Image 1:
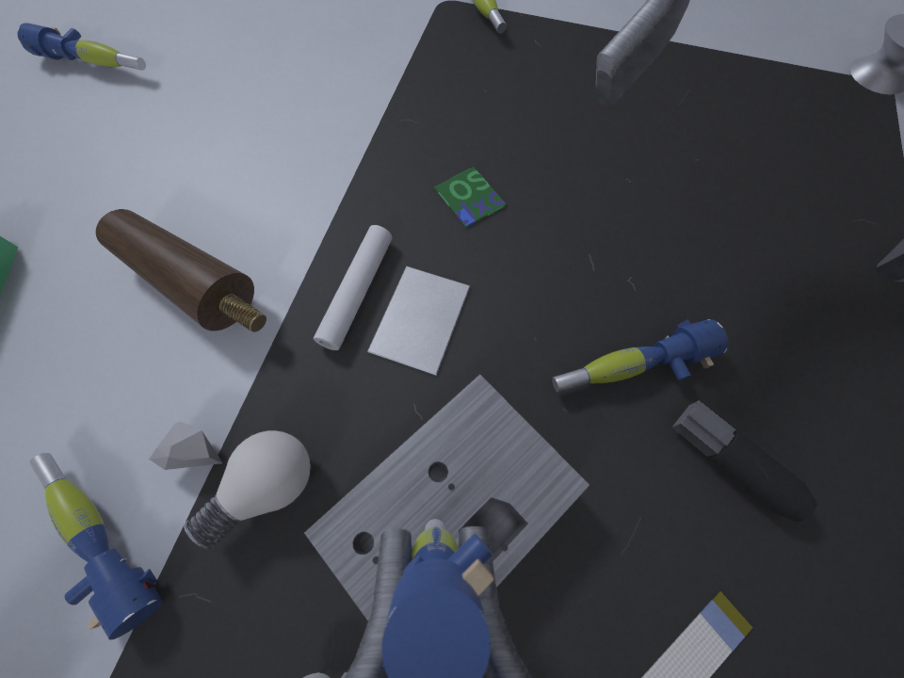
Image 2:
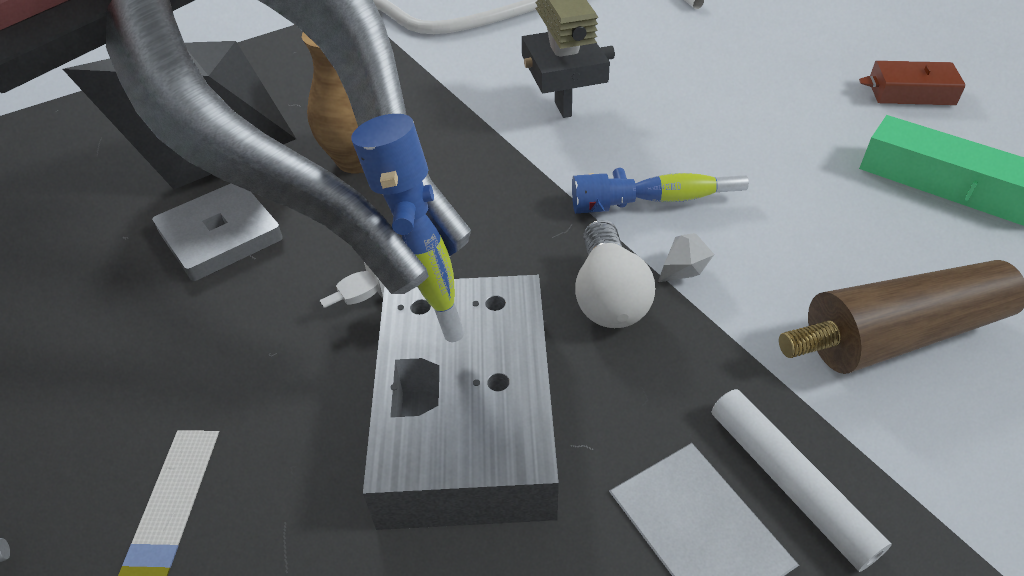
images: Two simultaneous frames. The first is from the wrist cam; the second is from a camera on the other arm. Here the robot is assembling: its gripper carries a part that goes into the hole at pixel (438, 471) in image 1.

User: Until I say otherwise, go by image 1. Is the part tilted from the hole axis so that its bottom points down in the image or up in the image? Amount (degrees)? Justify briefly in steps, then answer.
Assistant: Bottom at (435, 529)
50 mm back along its center line: (435, 599)
If it were straight, that would be at (426, 537)
The difference has a component of 63.1 px down in the image
At about 6.66 px/mm, that's 63.1 / 6.66 = 9.5 mm
Its rear end leans asin(9.5 / 50) = 11° that way, so its bottom points up in the image
Answer: 11 degrees up

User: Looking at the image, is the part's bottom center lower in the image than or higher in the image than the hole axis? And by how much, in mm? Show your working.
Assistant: Bottom at (435, 529), hole at (438, 471)
Gap along the axis ≈ 7.4 mm
Pushed straight in, it lands at (435, 529)
Its miss has a component of 57.1 px down in the image
Scale that way ≈ 3.53 px/mm
Offset = 57.1 / 3.53 = 16.2 mm
Answer: 16.2 mm lower
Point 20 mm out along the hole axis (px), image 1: (436, 464)
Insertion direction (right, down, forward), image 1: [-0.01, 0.38, 0.92]
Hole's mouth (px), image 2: (498, 382)
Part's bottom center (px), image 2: (454, 335)
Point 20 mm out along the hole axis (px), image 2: (494, 335)
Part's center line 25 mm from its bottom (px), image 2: (430, 267)
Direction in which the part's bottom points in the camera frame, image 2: [0.20, 0.74, 0.64]
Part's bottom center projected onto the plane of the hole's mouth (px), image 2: (456, 351)

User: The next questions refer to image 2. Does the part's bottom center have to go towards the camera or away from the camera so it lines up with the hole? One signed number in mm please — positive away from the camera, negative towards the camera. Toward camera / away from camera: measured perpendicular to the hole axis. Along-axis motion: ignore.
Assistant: -12.2

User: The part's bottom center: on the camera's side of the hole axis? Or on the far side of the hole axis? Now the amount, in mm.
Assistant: 12.2 mm to the far side

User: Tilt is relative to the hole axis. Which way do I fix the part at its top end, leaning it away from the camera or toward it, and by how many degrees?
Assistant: Toward the camera, 7°

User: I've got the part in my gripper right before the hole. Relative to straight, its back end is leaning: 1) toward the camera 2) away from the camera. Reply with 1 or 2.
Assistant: 2
